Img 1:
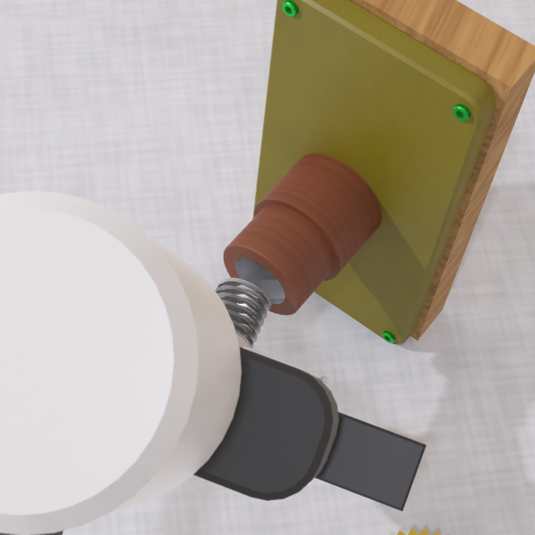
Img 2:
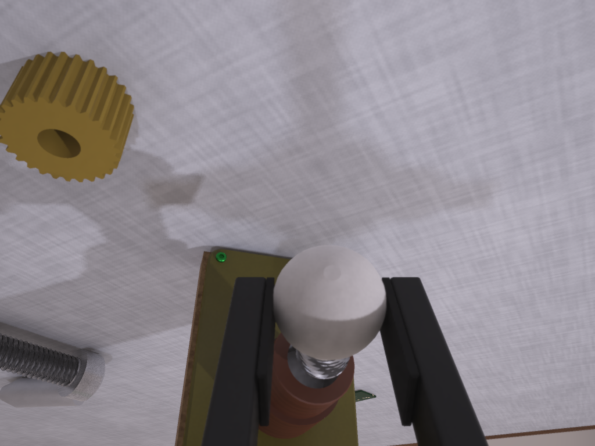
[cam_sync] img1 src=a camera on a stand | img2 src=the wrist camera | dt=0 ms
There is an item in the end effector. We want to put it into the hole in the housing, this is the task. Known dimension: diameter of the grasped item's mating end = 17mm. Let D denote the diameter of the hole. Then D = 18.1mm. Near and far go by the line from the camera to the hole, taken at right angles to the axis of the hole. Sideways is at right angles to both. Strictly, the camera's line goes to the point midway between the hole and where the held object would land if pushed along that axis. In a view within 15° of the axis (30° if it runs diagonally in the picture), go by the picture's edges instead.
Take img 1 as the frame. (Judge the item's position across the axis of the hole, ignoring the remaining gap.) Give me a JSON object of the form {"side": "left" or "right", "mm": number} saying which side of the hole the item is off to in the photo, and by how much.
{"side": "left", "mm": 1}
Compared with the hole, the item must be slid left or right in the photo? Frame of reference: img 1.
Right
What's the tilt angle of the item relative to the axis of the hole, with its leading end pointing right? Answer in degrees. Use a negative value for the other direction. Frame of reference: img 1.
-16
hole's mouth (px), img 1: [259, 281]
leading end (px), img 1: [245, 293]
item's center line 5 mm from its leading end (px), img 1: [238, 307]
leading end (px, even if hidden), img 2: [322, 353]
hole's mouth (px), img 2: [314, 359]
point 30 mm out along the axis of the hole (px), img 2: [348, 322]
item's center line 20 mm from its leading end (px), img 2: [326, 326]
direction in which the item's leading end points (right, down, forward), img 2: [0.00, 0.60, 0.80]
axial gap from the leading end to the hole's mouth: 0.6 cm
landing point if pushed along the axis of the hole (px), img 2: [316, 360]
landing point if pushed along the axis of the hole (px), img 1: [257, 279]
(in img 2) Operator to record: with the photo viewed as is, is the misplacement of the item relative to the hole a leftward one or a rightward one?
Rightward
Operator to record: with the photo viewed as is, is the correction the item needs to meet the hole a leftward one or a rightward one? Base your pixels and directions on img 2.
Leftward
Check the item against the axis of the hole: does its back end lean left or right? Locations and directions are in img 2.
left
